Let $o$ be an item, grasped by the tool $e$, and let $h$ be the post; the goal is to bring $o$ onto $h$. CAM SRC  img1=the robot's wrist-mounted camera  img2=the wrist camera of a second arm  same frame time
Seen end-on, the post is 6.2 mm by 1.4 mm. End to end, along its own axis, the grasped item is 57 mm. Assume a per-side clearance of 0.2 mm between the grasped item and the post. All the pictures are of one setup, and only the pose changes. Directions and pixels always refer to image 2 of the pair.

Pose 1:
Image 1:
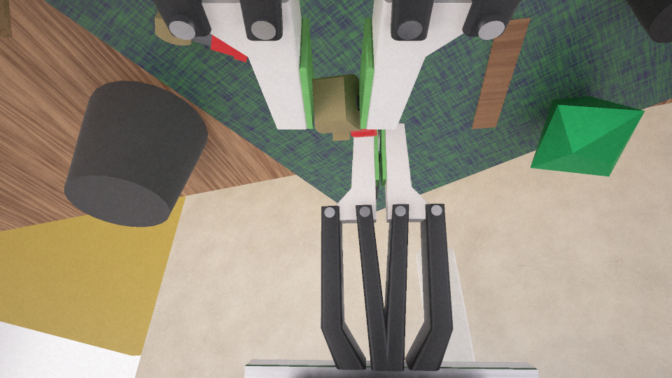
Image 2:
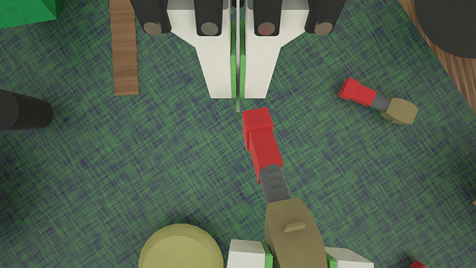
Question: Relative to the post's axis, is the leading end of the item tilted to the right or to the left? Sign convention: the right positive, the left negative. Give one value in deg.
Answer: -11
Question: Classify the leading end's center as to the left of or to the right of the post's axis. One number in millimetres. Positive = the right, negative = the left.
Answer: 6.5
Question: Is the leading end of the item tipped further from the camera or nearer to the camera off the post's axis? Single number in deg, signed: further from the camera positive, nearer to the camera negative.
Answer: 19
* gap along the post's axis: 4.3 mm

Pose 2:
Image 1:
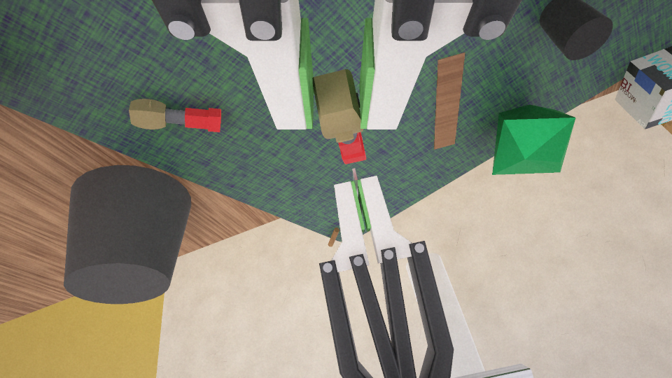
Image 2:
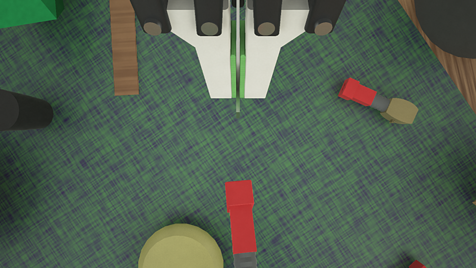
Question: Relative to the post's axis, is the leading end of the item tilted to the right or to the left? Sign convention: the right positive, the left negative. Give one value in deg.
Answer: -6
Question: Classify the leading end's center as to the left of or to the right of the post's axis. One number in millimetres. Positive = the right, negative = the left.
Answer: -0.1
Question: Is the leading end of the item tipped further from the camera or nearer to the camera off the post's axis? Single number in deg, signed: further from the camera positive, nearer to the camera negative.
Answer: 6
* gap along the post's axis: 27.7 mm

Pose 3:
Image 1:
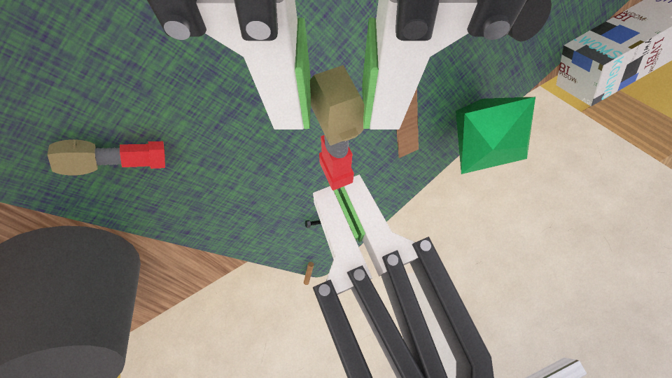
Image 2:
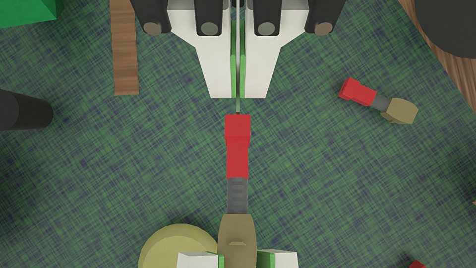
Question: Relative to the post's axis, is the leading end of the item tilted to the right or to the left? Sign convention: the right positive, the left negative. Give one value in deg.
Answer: 0
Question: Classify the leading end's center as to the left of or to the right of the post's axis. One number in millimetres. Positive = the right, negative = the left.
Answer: -0.1
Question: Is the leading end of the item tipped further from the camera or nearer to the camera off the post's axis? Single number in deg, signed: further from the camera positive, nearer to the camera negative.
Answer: 0
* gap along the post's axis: 2.8 mm

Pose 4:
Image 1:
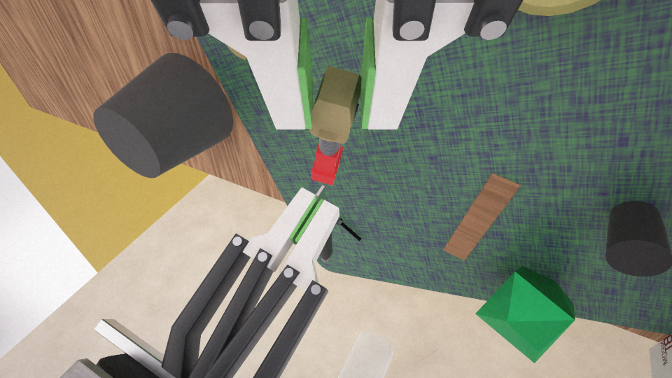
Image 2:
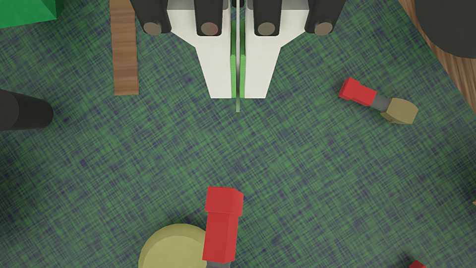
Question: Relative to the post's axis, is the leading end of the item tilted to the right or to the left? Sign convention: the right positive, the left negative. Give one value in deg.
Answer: 6
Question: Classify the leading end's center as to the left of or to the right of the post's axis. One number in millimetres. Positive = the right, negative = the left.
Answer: -4.1
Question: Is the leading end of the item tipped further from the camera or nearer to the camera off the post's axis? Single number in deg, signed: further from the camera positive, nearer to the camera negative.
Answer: 0
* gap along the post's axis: 29.6 mm
